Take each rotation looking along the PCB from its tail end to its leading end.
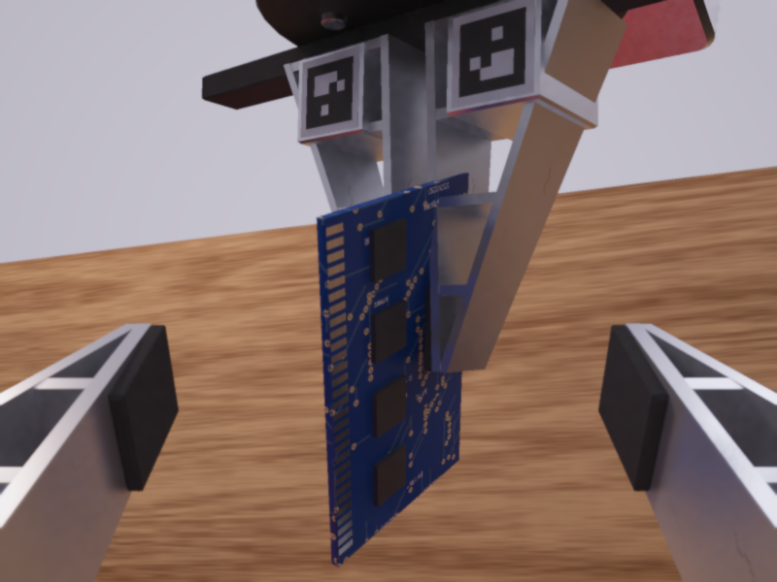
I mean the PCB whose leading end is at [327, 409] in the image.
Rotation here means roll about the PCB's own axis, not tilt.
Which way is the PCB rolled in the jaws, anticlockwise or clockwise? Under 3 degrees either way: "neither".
anticlockwise
